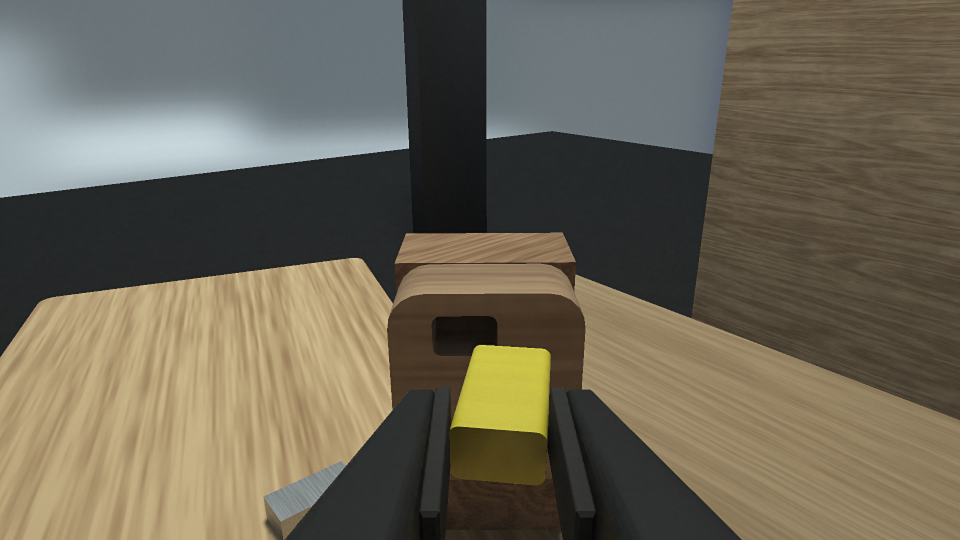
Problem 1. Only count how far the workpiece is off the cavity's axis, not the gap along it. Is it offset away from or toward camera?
Toward

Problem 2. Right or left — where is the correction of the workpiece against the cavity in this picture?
Left

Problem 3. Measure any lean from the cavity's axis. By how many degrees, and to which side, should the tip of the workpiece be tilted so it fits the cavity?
8° to the left

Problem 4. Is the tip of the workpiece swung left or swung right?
It's swung right.
